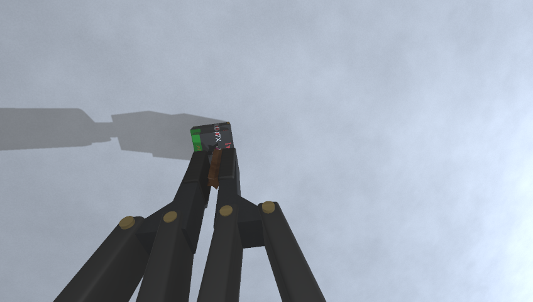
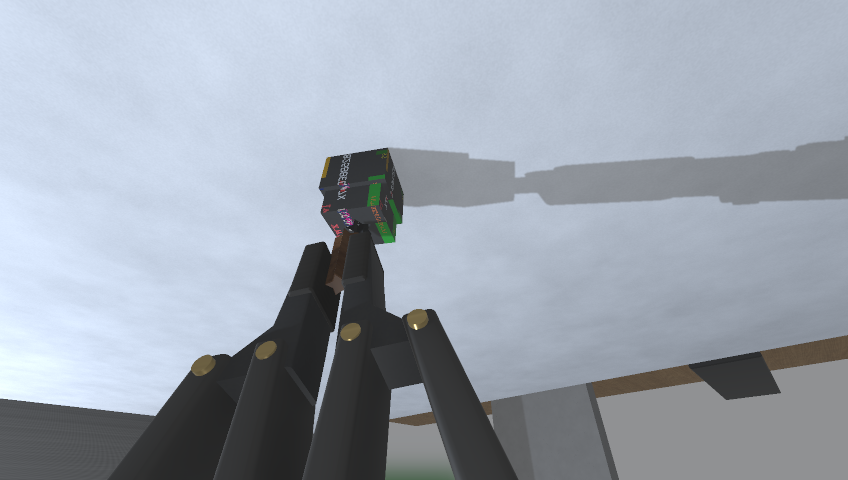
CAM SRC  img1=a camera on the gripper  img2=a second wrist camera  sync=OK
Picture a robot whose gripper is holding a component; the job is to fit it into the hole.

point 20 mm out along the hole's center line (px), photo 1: (212, 159)
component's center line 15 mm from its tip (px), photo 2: (343, 261)
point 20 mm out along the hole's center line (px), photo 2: (353, 272)
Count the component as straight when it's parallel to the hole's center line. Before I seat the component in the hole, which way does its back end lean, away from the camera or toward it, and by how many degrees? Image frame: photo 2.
Toward the camera, by 21 degrees.
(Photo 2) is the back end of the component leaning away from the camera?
no
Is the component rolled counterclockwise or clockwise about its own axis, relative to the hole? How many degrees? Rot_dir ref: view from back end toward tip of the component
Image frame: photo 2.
0°
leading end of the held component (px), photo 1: (220, 153)
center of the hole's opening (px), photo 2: (359, 228)
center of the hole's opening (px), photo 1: (213, 150)
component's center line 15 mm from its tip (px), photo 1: (217, 168)
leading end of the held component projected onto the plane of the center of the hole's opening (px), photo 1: (219, 151)
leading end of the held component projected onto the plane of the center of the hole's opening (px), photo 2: (350, 227)
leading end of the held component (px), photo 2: (348, 238)
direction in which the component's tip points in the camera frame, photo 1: [-0.09, -0.55, 0.83]
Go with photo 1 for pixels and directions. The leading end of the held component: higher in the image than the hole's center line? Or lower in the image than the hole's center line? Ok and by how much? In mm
0.7 mm lower
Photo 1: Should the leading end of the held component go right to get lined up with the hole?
no
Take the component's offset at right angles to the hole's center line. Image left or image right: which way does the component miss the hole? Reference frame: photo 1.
Image right
